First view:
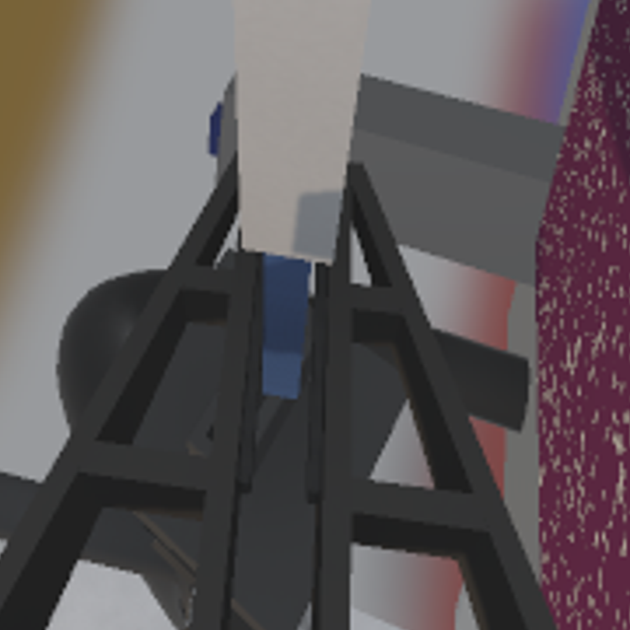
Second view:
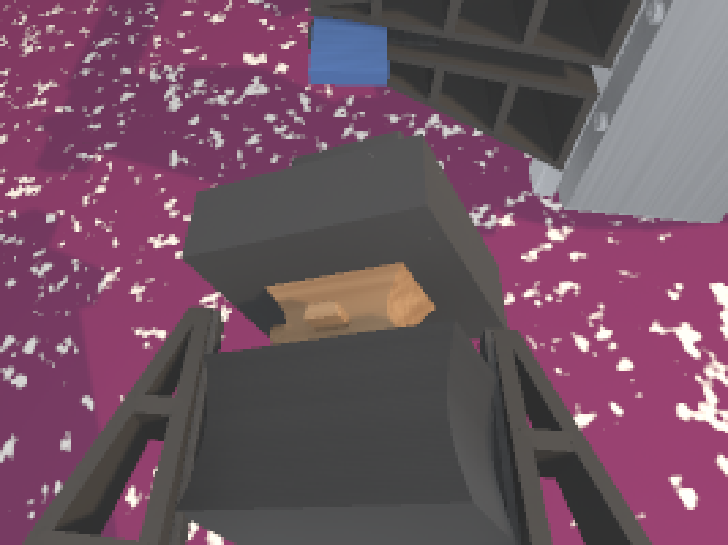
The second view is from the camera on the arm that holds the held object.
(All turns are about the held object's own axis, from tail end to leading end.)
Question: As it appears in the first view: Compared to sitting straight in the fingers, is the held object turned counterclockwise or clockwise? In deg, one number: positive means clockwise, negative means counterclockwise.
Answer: 25

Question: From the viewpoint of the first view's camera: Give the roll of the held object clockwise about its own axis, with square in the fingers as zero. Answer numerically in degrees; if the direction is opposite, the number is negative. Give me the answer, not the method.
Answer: 25

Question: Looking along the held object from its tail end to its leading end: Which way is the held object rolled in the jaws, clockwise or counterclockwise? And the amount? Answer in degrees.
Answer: 25° counterclockwise

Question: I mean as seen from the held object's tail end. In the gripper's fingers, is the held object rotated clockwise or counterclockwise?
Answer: counterclockwise
